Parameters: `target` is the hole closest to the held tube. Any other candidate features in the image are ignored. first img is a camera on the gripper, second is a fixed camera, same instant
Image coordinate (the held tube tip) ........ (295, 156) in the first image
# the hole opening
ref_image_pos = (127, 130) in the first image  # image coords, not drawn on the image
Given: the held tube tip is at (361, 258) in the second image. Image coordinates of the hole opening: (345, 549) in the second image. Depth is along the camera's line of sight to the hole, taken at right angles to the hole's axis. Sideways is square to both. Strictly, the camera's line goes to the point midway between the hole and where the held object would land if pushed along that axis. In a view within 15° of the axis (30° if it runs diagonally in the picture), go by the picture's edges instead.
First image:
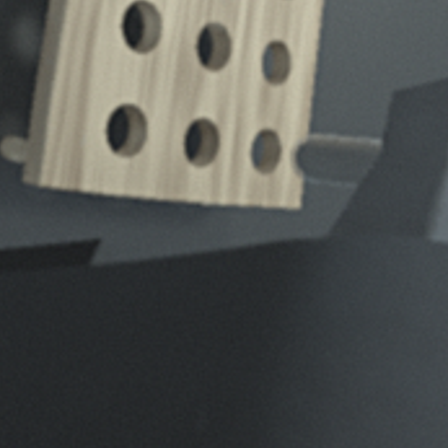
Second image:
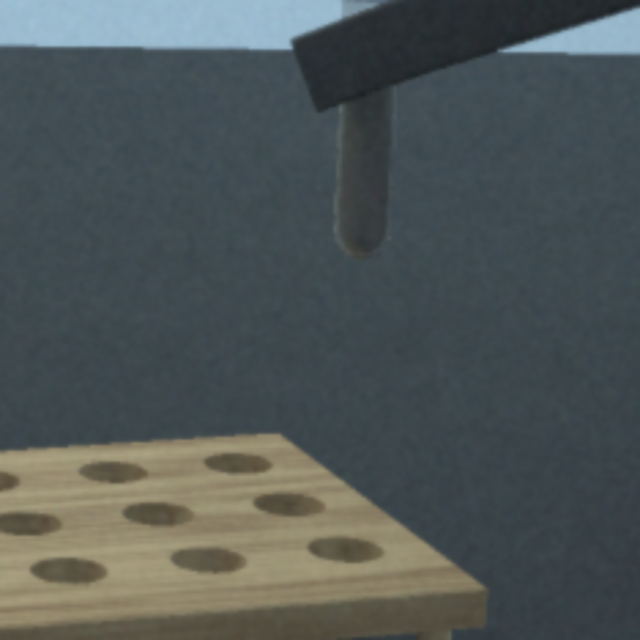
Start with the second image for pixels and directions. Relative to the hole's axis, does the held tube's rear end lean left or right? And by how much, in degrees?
left, 1°
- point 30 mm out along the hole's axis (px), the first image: (228, 147)
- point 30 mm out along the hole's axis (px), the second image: (355, 362)
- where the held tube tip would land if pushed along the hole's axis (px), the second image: (345, 549)
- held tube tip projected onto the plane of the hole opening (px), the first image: (127, 130)

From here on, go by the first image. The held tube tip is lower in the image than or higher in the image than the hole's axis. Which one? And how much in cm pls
0.00 cm

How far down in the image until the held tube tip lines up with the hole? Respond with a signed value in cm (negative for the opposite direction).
0.00
